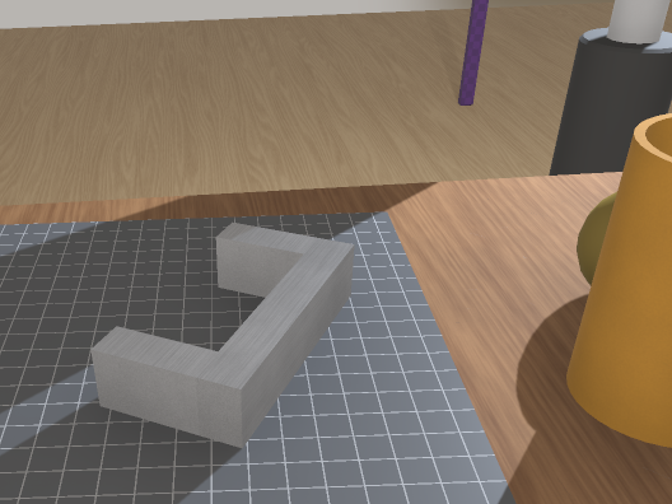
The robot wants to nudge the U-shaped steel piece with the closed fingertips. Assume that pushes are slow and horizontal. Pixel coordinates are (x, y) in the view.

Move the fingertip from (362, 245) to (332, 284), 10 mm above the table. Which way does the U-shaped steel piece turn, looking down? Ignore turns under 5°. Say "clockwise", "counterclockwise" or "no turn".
no turn
